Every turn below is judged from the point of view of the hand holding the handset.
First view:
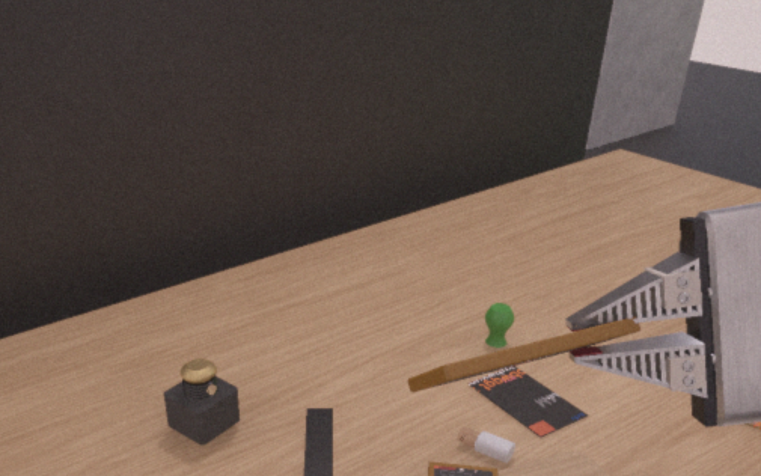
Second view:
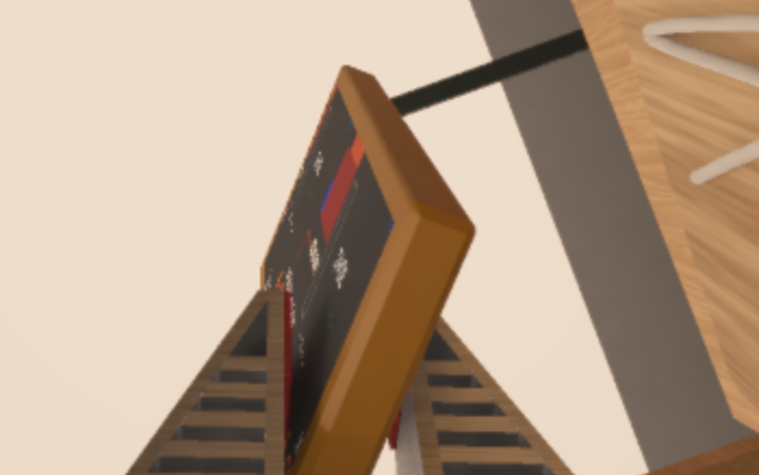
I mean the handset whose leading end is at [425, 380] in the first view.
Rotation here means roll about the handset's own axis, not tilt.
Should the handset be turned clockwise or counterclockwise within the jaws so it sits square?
Counterclockwise
